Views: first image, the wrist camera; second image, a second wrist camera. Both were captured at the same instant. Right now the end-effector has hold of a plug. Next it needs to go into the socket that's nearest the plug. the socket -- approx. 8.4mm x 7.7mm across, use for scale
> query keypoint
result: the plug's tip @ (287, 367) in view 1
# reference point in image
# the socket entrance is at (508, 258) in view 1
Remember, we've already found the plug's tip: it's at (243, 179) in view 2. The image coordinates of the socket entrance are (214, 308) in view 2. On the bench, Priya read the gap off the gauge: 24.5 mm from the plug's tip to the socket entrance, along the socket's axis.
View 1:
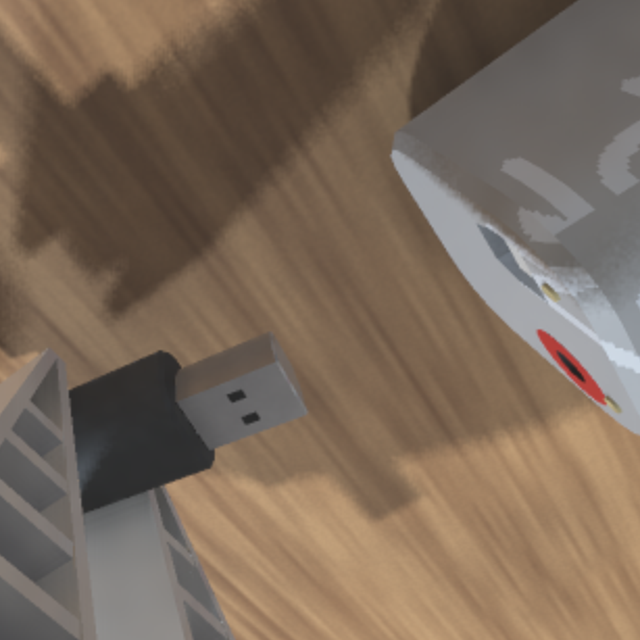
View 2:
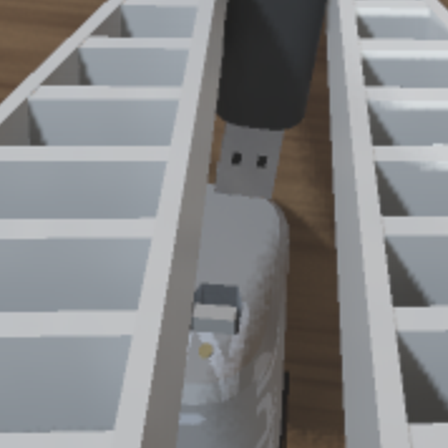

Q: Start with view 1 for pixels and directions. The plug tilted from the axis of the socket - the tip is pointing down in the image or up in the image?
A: Down
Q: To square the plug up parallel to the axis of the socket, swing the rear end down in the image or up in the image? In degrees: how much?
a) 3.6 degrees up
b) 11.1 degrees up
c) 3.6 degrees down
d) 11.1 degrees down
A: d
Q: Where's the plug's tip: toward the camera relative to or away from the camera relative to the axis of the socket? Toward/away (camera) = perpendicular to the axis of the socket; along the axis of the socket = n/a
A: Toward
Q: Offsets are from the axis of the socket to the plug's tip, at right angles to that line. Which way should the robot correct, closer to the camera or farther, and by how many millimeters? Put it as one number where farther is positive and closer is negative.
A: +3 mm
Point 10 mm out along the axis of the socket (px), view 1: (421, 313)
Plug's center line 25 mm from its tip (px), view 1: (94, 444)
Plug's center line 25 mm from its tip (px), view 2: (273, 17)
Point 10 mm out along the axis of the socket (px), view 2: (215, 256)
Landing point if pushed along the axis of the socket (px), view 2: (240, 310)
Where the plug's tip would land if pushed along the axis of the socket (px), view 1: (494, 233)
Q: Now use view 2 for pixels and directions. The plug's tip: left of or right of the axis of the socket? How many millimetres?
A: Right, 4 mm
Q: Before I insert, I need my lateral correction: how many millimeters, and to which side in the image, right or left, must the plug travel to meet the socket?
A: 4 mm, left
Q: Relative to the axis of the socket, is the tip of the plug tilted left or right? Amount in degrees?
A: Left, 8.5 degrees
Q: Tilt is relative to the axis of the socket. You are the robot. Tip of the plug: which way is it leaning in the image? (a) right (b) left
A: b
